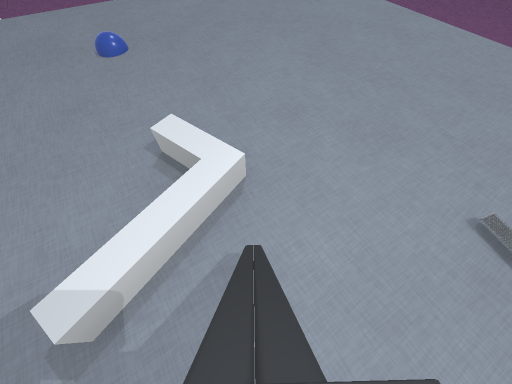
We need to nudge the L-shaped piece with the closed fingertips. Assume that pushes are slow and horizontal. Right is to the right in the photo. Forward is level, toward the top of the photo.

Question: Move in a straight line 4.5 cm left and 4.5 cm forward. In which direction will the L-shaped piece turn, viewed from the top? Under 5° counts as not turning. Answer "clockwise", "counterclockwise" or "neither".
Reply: counterclockwise
